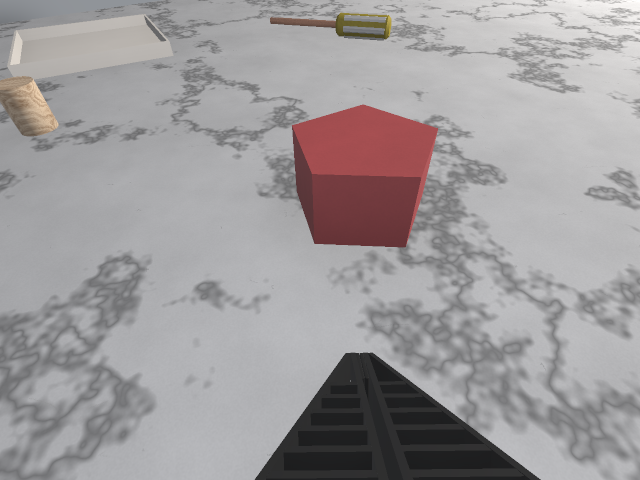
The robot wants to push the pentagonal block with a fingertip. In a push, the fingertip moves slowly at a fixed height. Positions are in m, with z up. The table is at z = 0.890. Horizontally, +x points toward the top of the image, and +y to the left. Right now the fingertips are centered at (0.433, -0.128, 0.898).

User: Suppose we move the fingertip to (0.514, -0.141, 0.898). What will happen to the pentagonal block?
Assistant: It slides, and turns counterclockwise by about 10° (seen from above).

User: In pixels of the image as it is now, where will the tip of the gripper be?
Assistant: (373, 211)

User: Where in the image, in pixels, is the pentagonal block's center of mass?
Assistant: (361, 175)
